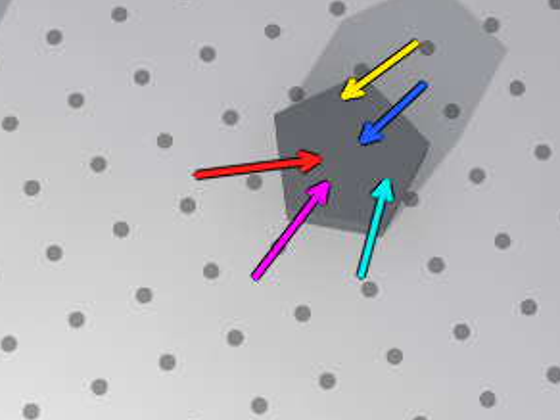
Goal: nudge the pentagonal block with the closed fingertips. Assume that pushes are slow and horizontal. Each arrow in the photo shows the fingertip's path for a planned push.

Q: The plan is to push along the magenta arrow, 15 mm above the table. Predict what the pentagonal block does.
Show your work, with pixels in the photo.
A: The push goes from (255, 276) to (325, 184).
In the photo, it goes mostly up.
The center of mass is at (346, 159).
The push's line passes through the center of mass.
Pushing up, through the center of mass, slides it with almost no turn.
Answer: It slides along with almost no turn.
